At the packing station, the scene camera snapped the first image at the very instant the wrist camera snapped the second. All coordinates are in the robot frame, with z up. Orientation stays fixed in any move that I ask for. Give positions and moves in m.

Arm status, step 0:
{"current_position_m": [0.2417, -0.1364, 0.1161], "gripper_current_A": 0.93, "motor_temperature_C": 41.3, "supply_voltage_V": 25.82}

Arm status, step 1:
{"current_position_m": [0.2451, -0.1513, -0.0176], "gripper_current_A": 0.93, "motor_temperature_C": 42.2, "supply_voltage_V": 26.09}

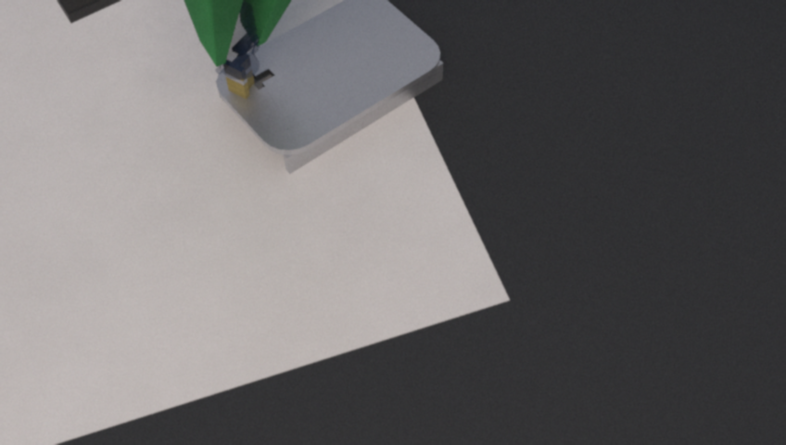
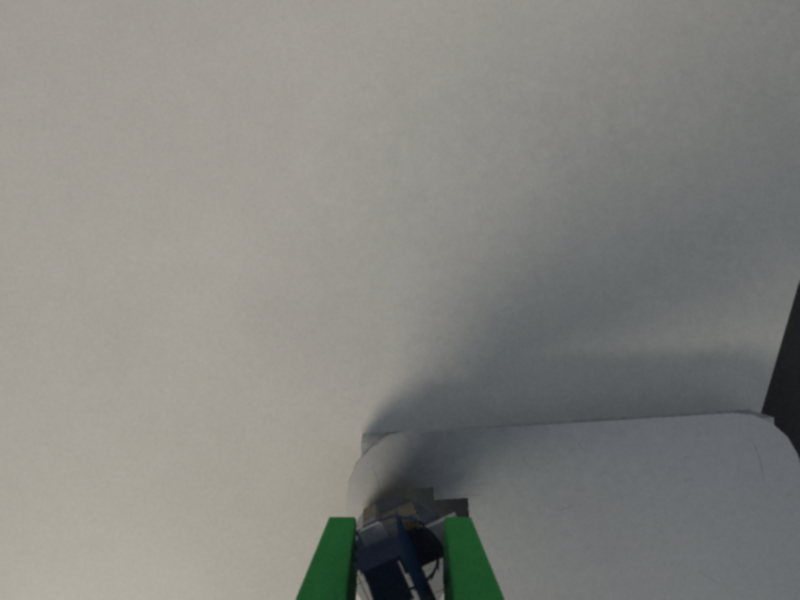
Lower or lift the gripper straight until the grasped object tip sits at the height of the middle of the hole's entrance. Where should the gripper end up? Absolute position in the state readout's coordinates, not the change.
[0.2451, -0.1513, -0.0179]
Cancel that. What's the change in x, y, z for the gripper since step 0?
[0.0034, -0.0149, -0.1337]
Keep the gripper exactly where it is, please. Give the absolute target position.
[0.2451, -0.1513, -0.0176]
